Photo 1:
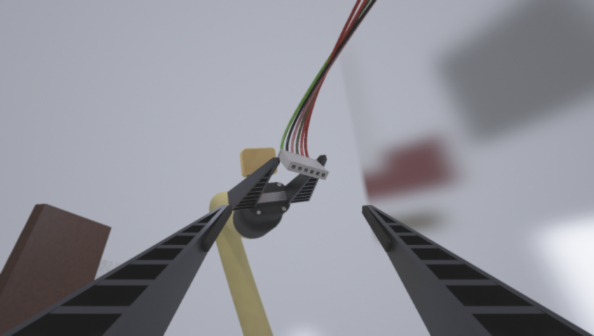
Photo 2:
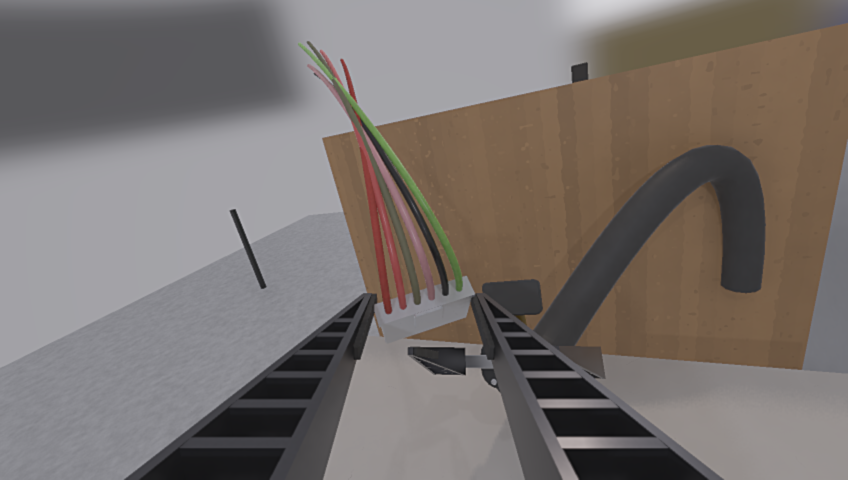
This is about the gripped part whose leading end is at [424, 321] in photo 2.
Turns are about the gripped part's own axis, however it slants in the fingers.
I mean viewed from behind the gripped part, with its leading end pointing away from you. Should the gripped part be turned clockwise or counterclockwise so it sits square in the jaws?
clockwise

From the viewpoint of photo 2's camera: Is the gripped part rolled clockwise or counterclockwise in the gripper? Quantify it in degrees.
19 degrees counterclockwise

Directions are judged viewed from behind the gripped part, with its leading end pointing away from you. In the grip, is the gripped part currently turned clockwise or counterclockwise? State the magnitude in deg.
19 degrees counterclockwise

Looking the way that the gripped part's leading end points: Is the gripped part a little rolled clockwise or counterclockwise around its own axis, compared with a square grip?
counterclockwise
